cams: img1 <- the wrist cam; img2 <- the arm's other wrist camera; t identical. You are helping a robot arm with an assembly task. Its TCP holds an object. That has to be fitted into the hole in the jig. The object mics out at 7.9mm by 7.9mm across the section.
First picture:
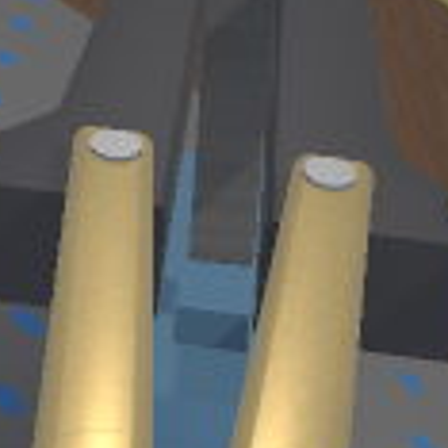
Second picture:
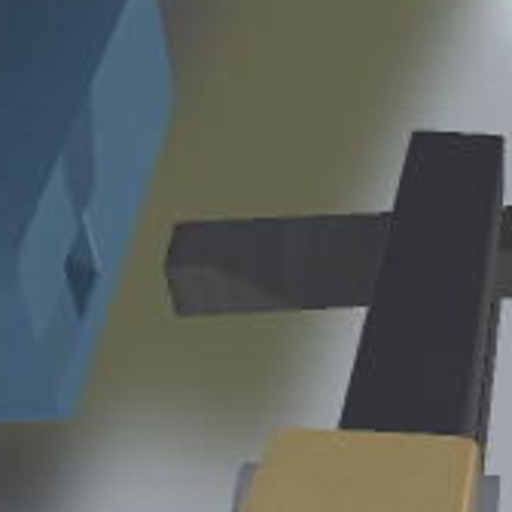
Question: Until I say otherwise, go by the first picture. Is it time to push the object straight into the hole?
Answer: Yes. It's lined up and straight, so slide it straight in.
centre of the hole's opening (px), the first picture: [210, 326]
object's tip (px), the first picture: [221, 249]
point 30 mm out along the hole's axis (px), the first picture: [236, 95]
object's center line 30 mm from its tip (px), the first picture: [239, 13]
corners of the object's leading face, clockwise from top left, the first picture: [192, 231], [254, 237], [253, 268], [187, 261]
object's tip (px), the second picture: [175, 269]
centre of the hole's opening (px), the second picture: [83, 268]
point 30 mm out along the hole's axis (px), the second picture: [345, 262]
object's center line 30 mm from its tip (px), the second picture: [431, 256]
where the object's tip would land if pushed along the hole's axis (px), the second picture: [84, 271]
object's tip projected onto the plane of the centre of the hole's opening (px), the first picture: [213, 327]
